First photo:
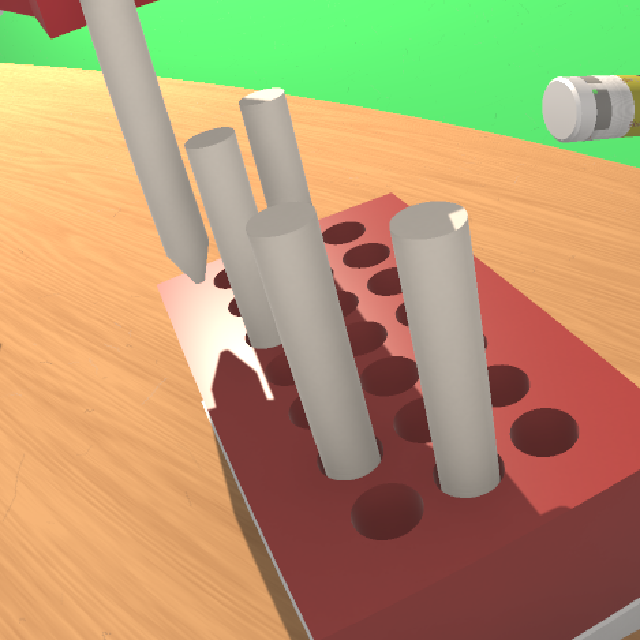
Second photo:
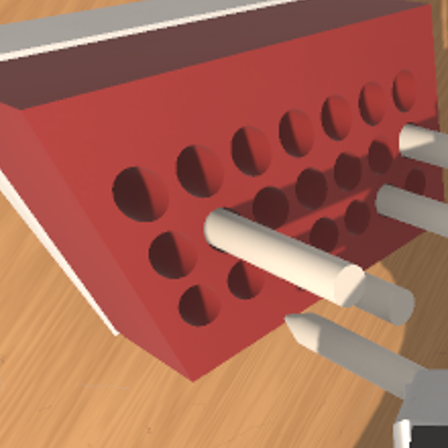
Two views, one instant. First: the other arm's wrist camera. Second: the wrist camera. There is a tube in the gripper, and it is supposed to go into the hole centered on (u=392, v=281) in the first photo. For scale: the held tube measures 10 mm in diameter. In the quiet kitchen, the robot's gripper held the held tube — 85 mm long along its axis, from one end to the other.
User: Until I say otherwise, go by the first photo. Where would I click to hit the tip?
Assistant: [199, 280]
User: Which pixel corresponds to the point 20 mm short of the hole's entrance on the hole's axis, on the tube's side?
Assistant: [376, 204]
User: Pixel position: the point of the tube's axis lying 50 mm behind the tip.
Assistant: [128, 72]
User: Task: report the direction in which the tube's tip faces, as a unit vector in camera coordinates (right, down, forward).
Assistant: [0.15, 0.76, 0.63]
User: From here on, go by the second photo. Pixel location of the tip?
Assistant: [288, 318]
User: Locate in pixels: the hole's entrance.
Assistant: [252, 151]
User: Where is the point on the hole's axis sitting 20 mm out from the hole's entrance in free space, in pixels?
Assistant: [304, 169]
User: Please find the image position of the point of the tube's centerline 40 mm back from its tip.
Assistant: [387, 370]
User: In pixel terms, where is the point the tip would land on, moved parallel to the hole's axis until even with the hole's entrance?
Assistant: [263, 305]
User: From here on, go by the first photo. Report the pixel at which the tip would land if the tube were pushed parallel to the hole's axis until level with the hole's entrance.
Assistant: [214, 321]
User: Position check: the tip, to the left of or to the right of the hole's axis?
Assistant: Left
